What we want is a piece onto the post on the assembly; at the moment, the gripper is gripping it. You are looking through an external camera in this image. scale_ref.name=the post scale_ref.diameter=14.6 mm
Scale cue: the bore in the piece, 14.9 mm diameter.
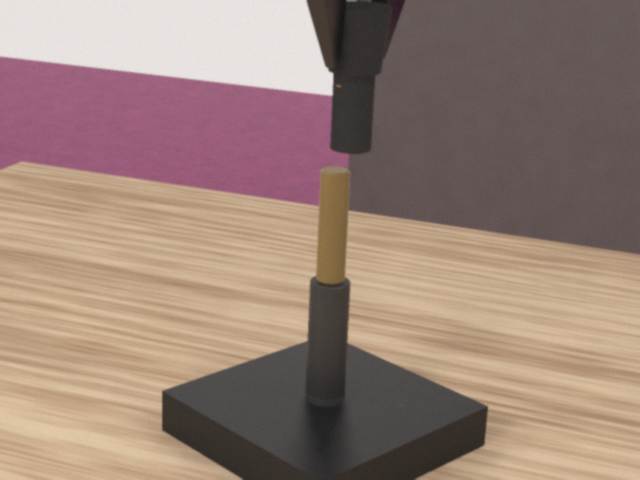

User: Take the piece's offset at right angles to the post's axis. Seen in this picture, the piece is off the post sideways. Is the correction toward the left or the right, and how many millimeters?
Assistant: Toward the left, 6.7 mm
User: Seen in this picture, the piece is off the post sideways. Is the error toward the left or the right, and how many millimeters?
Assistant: Toward the right, 6.7 mm
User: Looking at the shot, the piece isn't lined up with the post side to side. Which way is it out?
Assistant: Right
